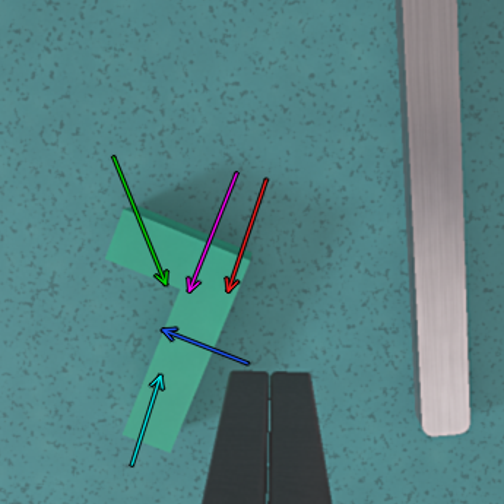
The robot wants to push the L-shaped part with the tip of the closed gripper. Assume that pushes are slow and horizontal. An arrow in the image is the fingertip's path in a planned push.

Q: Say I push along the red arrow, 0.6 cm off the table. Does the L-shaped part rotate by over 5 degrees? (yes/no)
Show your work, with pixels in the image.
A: The push goes from (266, 179) to (228, 291).
In the image, it goes mostly down.
The center of mass is at (180, 317).
The push's line passes right of the center of mass.
Pushing down, right of the center of mass, turns it clockwise.
Answer: yes
